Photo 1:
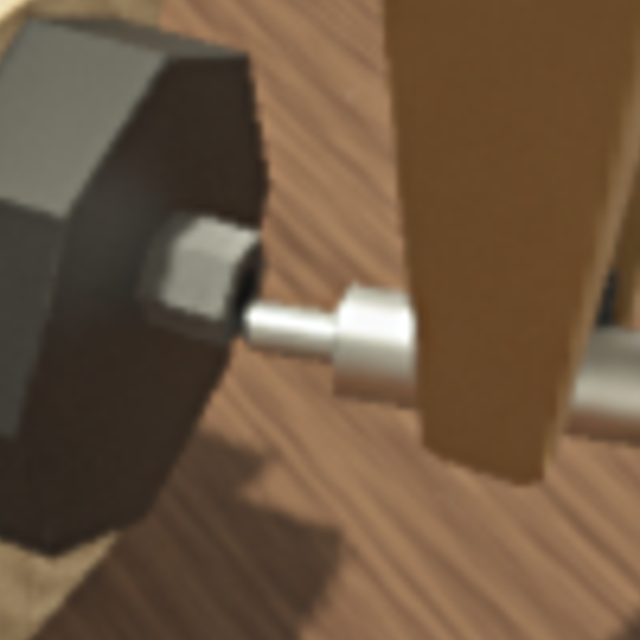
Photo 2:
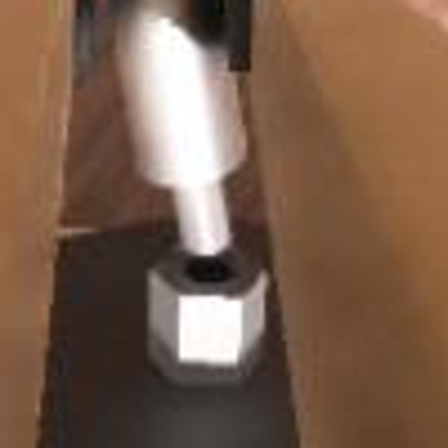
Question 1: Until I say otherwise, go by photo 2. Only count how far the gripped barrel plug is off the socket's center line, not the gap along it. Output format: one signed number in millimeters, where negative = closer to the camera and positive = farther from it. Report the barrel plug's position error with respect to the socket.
4
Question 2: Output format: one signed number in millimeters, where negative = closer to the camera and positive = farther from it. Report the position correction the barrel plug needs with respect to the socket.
-4
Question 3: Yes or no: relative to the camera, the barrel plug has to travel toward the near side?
Yes
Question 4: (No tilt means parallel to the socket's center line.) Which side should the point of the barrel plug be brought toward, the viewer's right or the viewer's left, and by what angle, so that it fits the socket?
The viewer's left, 11°
